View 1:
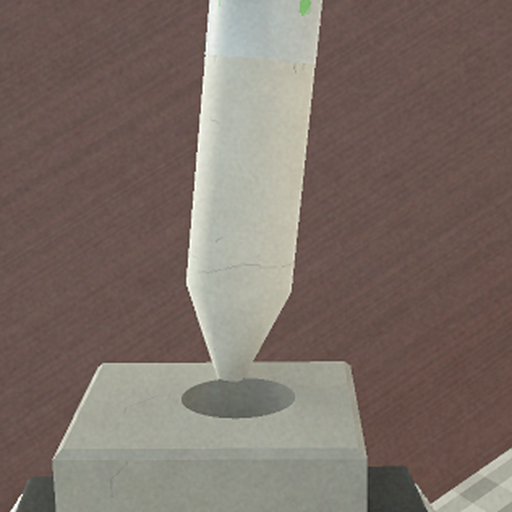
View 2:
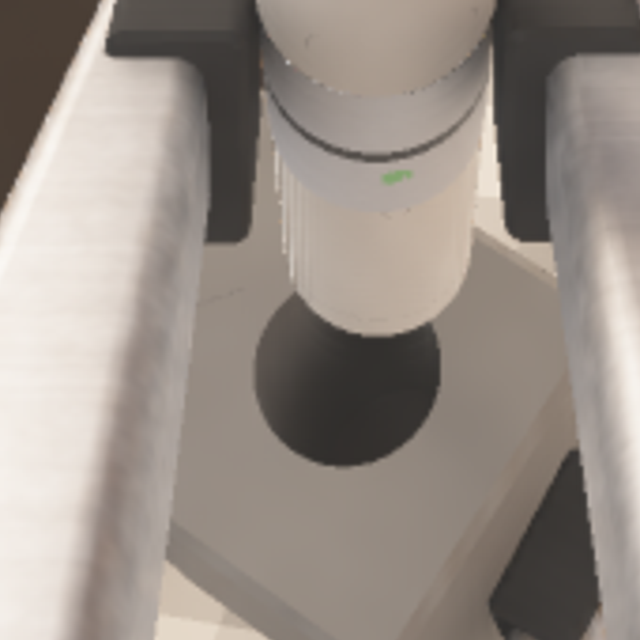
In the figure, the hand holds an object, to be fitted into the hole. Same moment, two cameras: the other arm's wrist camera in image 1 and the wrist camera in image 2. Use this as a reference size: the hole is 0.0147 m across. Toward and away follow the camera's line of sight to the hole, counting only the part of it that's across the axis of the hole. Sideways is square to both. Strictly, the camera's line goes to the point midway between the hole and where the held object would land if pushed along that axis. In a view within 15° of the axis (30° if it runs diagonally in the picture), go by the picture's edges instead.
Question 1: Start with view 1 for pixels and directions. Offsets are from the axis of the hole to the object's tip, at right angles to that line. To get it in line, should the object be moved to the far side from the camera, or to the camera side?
To the camera side, 6.4 mm.

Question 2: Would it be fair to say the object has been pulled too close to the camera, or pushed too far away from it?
pushed

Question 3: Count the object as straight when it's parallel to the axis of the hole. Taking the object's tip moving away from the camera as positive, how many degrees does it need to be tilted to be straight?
4°

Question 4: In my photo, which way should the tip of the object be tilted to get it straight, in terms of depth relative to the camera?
Away from the camera

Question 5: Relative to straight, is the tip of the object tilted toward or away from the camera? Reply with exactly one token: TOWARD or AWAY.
TOWARD

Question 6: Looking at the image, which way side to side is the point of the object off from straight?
Left

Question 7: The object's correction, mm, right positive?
1.0 mm
